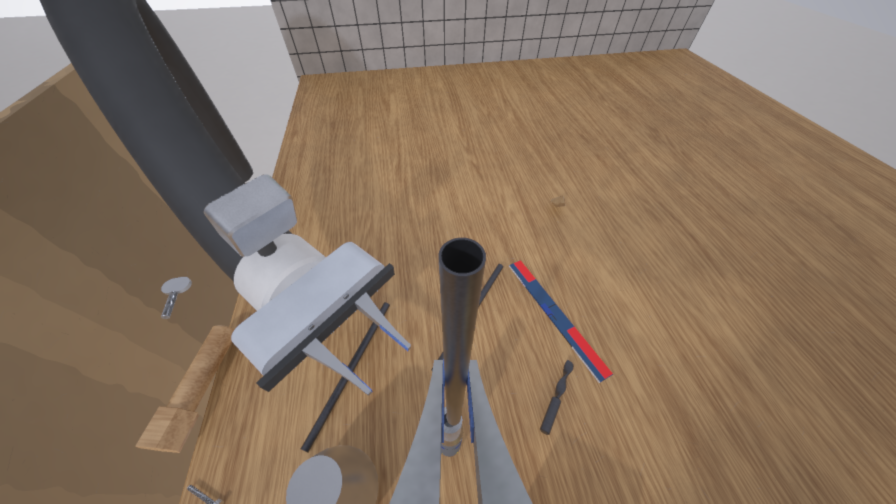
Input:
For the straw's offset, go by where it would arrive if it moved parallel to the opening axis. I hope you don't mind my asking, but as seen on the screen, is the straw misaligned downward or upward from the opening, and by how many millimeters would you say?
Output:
Downward, 4.1 mm
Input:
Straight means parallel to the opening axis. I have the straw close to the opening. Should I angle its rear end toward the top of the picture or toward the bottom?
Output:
Top
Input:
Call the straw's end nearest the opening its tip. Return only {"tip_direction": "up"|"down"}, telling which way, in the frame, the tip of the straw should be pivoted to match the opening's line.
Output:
{"tip_direction": "down"}
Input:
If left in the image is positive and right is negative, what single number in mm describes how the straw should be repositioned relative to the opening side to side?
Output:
+2.1 mm
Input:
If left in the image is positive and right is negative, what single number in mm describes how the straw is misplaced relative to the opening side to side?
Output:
-2.1 mm
